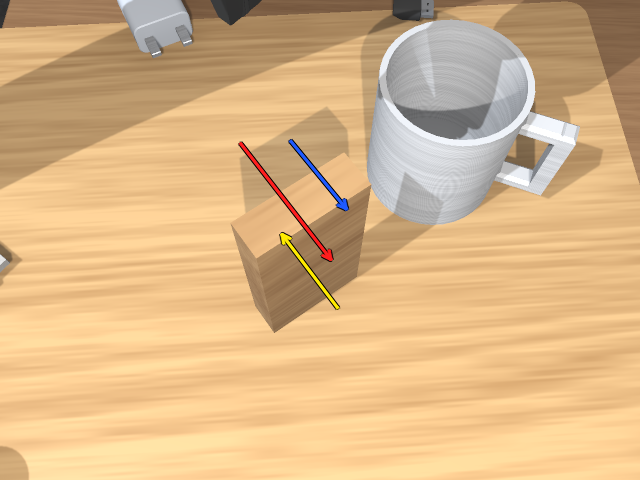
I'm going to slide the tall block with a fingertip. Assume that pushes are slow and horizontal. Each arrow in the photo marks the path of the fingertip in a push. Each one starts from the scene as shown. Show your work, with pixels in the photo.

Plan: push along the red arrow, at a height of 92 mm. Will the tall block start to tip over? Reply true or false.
Center of mass: (304, 254)
Path: (240, 143) to (330, 259)
The push is 92 mm up, and the edge of the base is 10 mm past the center of mass.
Tipping takes table friction over about 0.1, and most tables have more.
Answer: true

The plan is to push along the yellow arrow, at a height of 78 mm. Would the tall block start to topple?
Center of mass: (304, 254)
Path: (337, 307) to (282, 234)
The push is 78 mm up, and the edge of the base is 10 mm past the center of mass.
Tipping takes table friction over about 0.1, and most tables have more.
Answer: Yes.
